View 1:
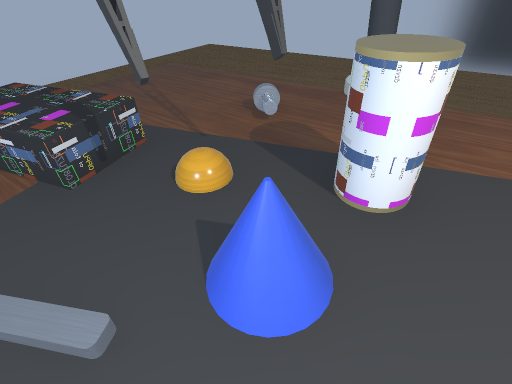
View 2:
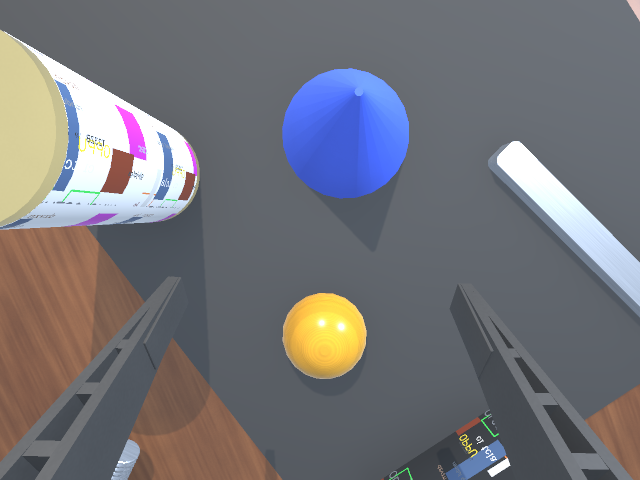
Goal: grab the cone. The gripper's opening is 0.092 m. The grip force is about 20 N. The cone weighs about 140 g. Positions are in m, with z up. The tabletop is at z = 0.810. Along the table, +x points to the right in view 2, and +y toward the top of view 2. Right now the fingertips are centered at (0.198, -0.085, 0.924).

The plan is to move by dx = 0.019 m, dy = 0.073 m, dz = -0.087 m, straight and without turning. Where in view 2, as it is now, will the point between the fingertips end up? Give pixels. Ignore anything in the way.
(352, 134)

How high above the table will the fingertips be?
0.027 m

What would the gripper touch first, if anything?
Nothing

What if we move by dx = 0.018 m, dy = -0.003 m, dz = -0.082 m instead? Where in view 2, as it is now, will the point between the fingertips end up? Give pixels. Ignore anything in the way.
(350, 264)
